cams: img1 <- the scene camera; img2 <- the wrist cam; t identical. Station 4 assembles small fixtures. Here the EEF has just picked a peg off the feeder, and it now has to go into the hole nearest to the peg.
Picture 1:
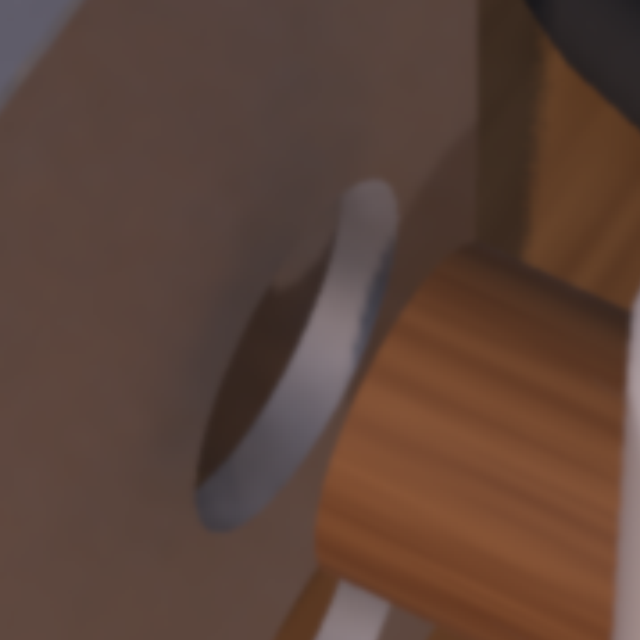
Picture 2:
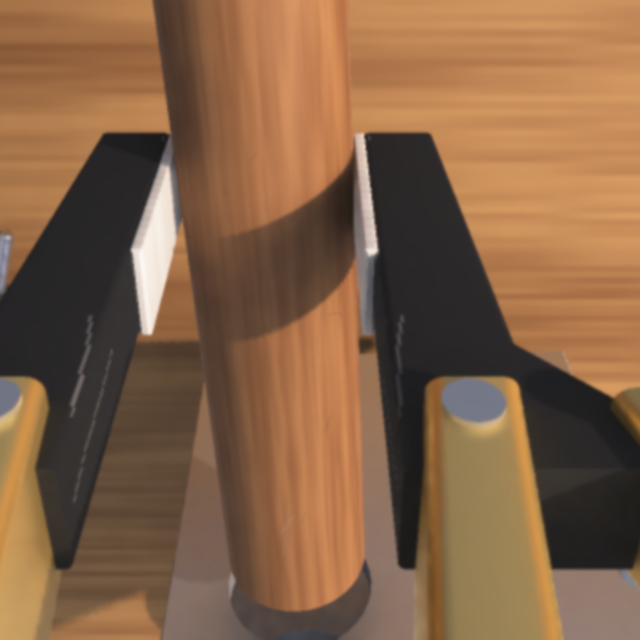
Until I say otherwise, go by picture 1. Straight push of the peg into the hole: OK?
Yes. It's lined up and straight, so guide it straight in.
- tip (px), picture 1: (404, 409)
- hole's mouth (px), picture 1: (298, 358)
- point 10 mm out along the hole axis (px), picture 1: (441, 430)
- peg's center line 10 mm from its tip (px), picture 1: (552, 479)
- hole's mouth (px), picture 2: (300, 582)
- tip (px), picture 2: (297, 550)
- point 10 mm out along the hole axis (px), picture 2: (298, 539)
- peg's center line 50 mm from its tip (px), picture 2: (275, 292)
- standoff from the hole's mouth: 7.3 mm
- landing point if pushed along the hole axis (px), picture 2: (298, 581)
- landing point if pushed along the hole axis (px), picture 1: (300, 357)
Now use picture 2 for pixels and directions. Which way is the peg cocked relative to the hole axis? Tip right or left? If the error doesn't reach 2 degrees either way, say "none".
none
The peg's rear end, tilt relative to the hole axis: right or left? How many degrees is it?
left, 1 degree
